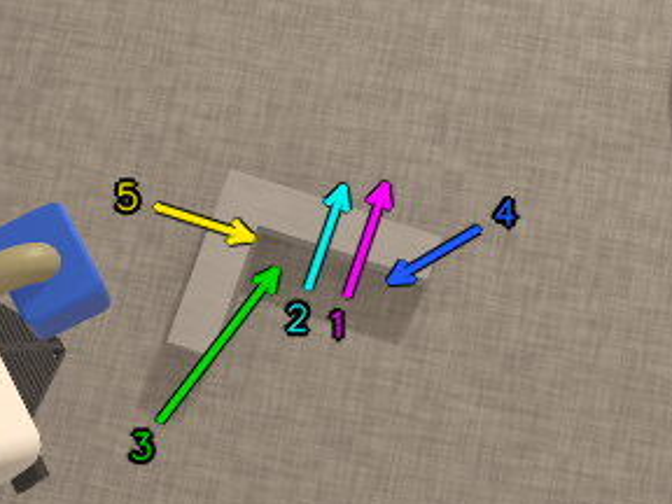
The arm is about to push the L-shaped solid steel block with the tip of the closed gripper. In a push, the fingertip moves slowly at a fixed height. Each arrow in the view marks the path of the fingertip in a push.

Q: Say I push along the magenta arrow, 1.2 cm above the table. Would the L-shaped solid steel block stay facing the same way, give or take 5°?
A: No.
